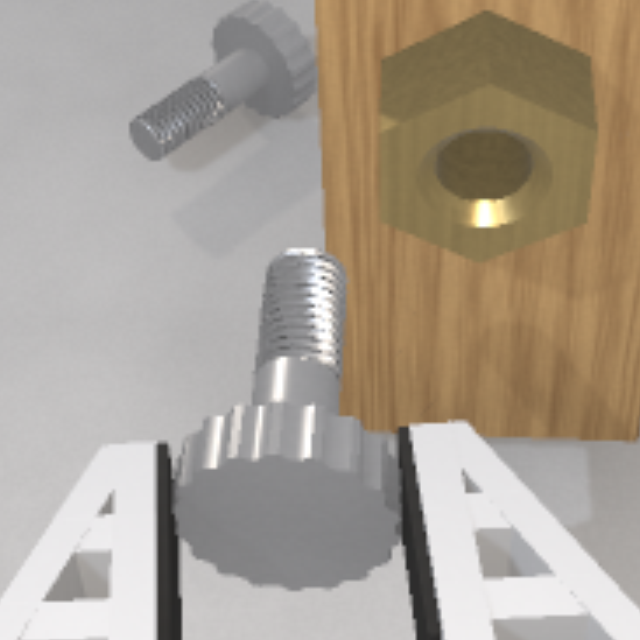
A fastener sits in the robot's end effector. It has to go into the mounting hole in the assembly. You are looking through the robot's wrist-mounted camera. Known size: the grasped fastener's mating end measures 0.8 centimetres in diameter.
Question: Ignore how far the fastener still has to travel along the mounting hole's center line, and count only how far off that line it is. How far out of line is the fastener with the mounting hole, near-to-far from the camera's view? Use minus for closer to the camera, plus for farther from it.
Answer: +3.4 mm
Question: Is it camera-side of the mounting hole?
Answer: No.
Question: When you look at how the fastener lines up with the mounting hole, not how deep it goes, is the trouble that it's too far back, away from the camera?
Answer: Yes
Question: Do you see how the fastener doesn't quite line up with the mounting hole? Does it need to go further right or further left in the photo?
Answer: It needs to go further right.
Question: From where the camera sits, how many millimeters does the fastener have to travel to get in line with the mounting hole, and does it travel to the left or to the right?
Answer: 16.5 mm, to the right
